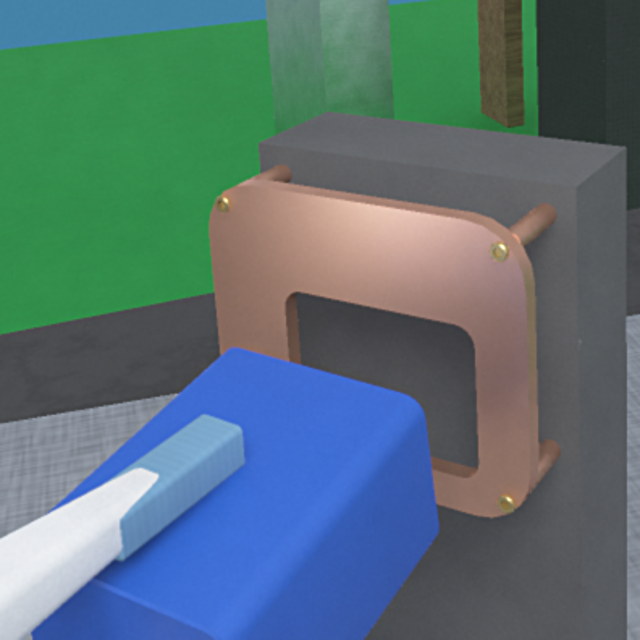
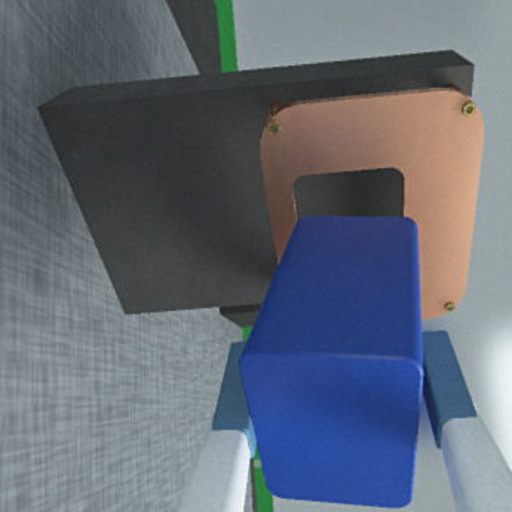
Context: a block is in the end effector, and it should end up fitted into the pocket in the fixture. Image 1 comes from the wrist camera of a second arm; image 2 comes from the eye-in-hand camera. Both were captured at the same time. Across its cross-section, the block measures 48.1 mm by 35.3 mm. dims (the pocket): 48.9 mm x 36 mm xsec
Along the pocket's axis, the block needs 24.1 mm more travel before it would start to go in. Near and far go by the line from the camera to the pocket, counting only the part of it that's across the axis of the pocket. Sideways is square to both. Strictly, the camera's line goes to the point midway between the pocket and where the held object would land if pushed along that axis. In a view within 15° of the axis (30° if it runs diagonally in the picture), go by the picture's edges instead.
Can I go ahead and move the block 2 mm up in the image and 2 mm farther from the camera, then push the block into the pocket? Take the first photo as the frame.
Not yet. Swing the block's back end 6 degrees up in the image and 7 degrees closer to the camera, pivoting on its leading end. Then make that move, and push it straight in.
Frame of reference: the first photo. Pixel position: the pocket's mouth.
(378,382)
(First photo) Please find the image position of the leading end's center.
(330,440)
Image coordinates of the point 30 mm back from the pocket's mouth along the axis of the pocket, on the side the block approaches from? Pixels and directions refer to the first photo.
(299,450)
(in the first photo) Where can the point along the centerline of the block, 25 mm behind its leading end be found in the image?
(256,523)
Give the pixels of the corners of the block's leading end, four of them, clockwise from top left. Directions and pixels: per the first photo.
(225,344), (422,399), (440,539), (252,475)
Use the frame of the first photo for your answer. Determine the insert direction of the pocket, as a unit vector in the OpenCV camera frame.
[0.49, -0.23, 0.84]
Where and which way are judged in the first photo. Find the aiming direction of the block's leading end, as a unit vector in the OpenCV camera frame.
[0.49, -0.38, 0.79]
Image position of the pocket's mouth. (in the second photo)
(351,241)
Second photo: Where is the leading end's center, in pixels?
(356,288)
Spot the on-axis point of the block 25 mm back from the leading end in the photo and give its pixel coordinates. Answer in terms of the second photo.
(349,338)
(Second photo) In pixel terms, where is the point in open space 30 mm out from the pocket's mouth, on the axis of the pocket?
(358,289)
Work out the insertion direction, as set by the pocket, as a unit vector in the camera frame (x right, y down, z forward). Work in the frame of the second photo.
[-0.03, -0.62, 0.78]
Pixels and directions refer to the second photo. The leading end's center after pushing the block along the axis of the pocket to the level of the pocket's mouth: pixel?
(351,250)
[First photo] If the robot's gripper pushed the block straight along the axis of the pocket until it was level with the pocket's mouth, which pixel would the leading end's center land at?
(392,386)
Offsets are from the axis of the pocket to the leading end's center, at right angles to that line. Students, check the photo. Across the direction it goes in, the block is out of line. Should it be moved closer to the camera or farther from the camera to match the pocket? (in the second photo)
Closer
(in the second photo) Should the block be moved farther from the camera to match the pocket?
No
